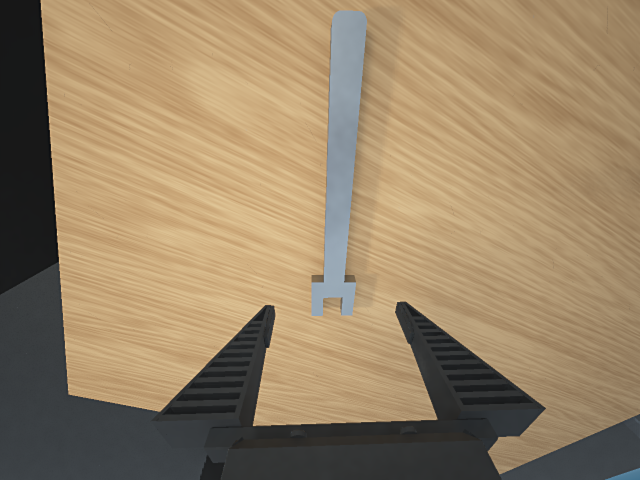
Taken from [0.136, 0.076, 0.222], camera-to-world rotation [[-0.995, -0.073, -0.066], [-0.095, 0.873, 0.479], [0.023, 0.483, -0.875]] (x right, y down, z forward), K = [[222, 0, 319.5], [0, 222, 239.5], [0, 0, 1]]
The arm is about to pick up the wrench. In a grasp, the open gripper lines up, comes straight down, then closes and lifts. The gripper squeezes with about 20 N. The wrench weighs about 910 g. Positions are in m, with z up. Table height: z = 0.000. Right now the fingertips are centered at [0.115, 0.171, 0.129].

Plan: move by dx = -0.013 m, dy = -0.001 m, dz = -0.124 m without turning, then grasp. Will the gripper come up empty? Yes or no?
No

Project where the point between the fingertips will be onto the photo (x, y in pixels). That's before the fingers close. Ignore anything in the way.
[337, 221]

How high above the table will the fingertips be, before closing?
0.005 m
